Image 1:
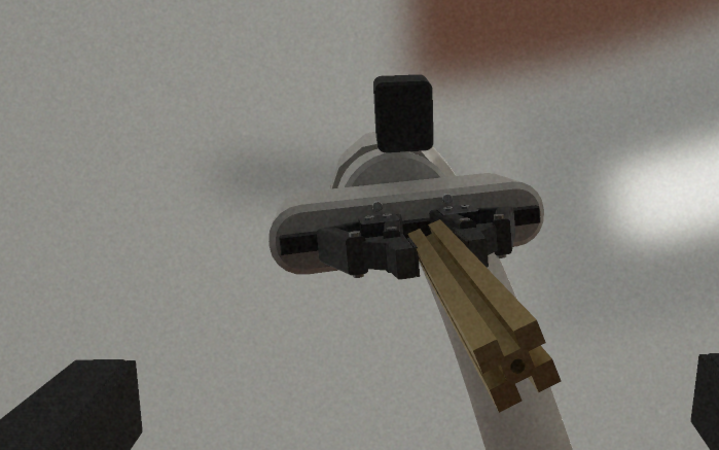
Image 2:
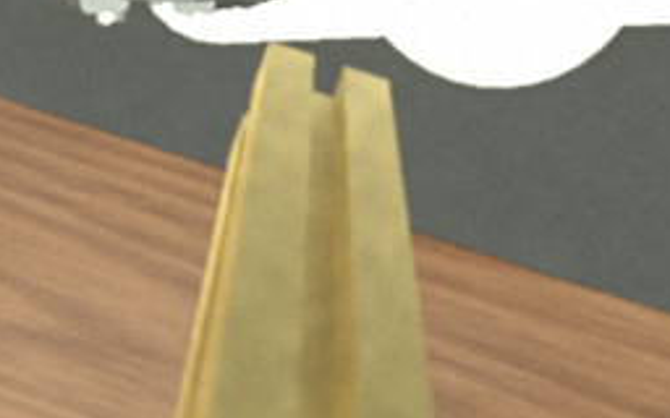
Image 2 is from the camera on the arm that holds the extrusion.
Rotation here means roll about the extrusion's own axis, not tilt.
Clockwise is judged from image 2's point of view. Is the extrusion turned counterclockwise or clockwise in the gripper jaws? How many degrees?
Clockwise, 18°

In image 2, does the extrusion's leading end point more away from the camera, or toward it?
Away
